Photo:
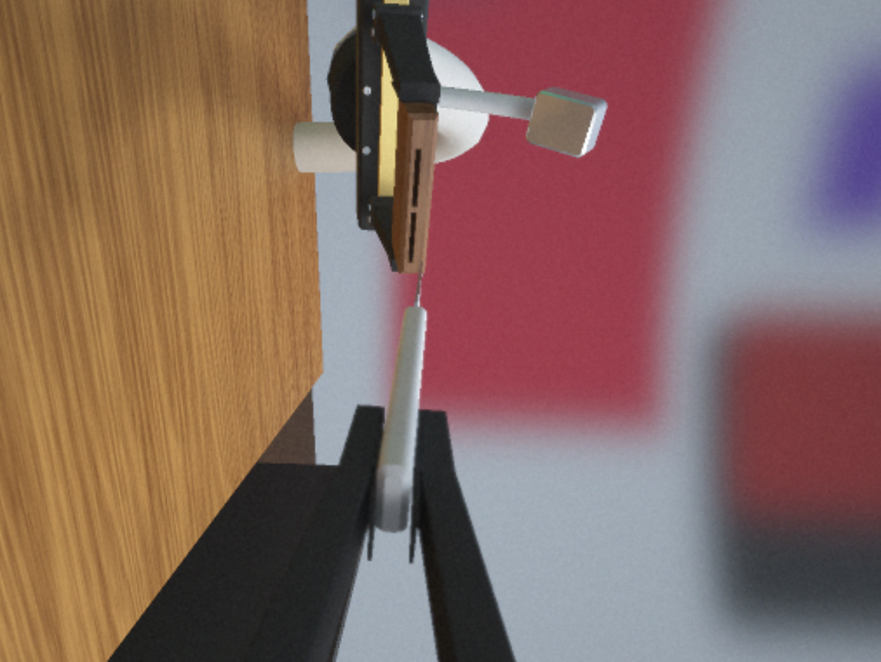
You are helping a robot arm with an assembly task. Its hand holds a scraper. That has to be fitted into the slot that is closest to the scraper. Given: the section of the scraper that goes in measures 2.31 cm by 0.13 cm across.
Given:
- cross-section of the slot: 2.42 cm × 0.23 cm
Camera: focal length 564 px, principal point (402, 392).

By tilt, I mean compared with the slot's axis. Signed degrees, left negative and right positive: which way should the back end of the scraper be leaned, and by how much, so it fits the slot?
+9°

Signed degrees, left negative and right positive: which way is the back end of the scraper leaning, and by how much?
-9°

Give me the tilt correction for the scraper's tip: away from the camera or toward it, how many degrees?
Toward the camera, 10°

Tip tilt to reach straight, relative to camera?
10° toward the camera.

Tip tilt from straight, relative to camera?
10° away from the camera.

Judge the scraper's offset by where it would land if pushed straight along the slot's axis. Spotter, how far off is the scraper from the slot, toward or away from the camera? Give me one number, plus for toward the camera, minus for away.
-8 mm

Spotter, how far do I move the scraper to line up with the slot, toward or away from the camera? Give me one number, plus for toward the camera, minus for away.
+8 mm

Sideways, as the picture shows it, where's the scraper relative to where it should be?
Too far left

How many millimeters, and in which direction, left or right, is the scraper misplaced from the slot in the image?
2 mm, left
